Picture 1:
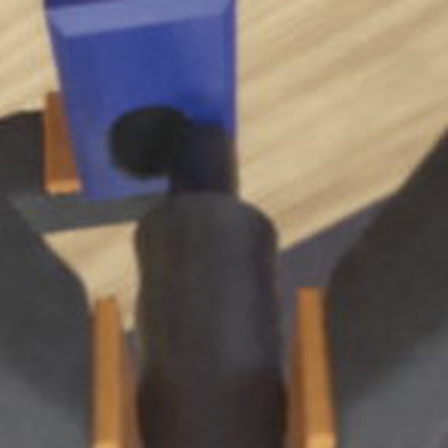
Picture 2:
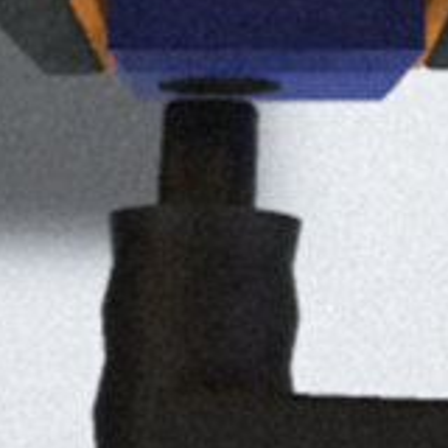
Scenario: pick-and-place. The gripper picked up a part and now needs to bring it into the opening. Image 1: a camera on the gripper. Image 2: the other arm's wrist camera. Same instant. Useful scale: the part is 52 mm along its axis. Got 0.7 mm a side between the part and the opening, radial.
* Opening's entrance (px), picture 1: (151, 144)
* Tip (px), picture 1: (203, 150)
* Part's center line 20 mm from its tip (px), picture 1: (209, 318)
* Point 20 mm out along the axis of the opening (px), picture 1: (175, 306)
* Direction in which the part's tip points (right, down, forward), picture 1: [-0.02, -0.95, 0.30]
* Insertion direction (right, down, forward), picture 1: [-0.13, -0.93, 0.35]
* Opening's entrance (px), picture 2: (219, 87)
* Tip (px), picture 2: (211, 107)
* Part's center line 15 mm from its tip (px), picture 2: (203, 254)
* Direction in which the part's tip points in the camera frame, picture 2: [0.04, -0.94, 0.33]
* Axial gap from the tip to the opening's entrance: 1.0 mm
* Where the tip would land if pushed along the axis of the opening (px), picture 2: (211, 97)
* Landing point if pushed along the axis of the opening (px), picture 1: (201, 142)
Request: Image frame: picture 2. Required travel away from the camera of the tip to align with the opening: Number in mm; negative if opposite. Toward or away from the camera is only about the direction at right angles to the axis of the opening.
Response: -5.5
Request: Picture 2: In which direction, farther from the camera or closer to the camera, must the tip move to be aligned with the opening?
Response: Closer
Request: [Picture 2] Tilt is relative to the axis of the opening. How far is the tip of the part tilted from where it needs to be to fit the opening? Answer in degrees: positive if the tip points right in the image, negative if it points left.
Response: +2.7°
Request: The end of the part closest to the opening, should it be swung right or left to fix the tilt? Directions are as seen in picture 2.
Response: It should be swung left.
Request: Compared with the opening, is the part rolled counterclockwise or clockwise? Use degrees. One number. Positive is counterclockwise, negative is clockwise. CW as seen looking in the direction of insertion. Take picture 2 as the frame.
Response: +8.3
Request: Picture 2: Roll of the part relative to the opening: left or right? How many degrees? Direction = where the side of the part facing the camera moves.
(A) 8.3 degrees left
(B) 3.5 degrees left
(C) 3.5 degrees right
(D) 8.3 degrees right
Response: A
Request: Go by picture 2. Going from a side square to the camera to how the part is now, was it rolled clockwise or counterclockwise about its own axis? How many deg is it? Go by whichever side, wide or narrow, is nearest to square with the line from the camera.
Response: 9.8 degrees counterclockwise
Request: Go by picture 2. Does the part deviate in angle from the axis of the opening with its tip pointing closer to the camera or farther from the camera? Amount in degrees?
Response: 6.4 degrees farther
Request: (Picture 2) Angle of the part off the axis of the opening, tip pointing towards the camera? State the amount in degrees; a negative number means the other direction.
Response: -6.4
